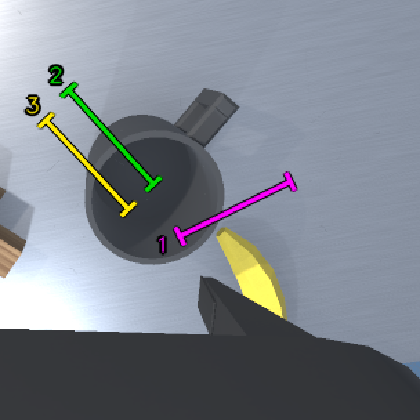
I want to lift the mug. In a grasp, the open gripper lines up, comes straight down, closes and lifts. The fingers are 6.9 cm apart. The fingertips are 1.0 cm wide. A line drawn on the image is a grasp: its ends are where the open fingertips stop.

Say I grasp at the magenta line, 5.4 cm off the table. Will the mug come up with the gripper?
No
